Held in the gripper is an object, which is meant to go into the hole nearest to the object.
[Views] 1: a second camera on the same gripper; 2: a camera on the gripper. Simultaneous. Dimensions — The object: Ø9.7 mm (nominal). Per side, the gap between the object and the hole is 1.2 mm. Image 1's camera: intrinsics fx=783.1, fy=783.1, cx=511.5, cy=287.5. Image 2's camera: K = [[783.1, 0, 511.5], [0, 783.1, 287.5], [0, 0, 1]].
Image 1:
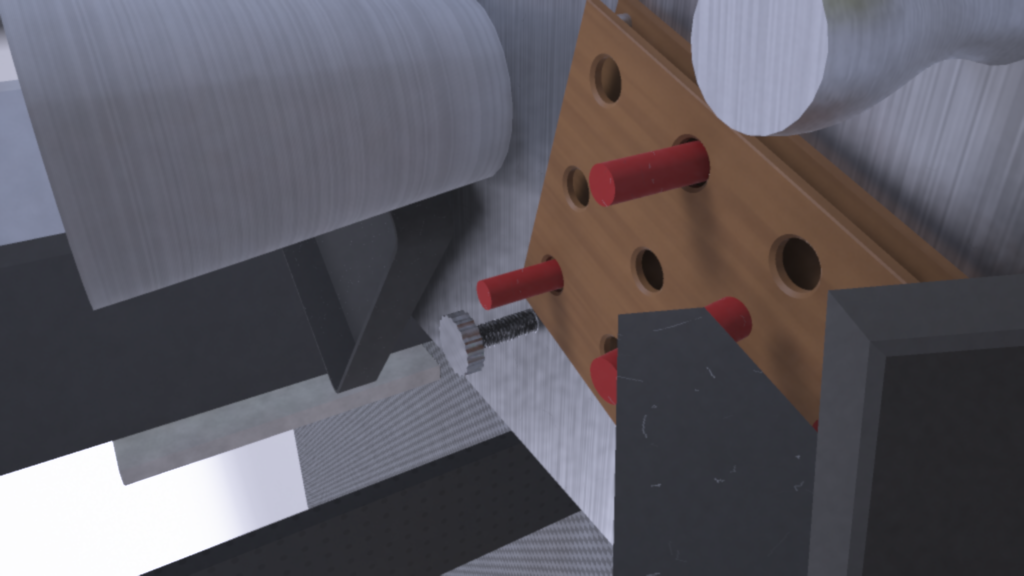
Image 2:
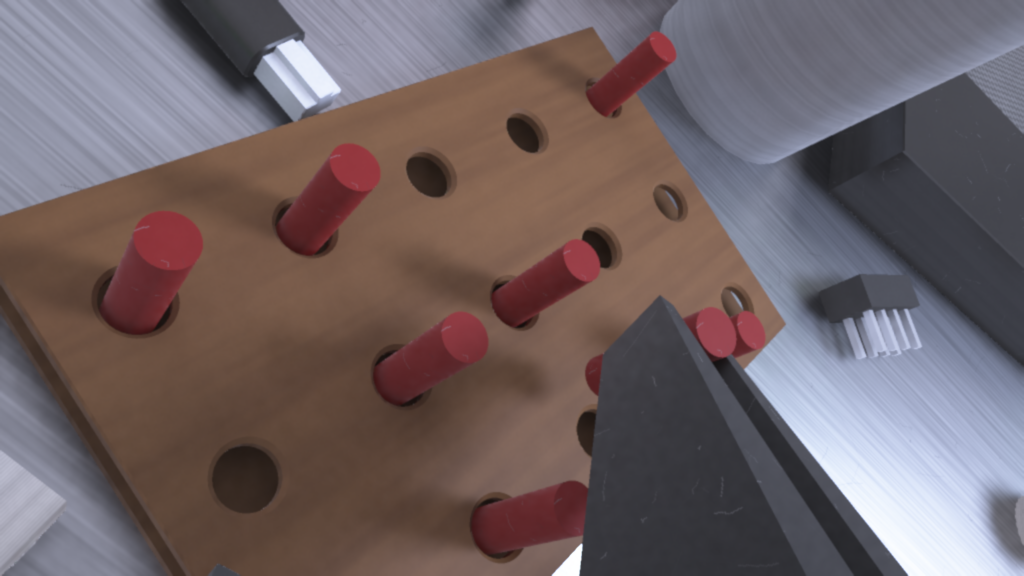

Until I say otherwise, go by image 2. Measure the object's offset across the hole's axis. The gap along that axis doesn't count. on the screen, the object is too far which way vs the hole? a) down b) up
b
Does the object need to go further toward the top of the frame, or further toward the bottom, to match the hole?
Further toward the bottom
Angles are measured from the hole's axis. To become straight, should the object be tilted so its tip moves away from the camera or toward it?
It should be tilted so its tip moves toward the camera.
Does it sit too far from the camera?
No.
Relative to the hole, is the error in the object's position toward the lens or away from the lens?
Toward the lens
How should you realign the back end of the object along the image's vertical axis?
Tilt it up
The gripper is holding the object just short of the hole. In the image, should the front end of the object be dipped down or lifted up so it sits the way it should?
down
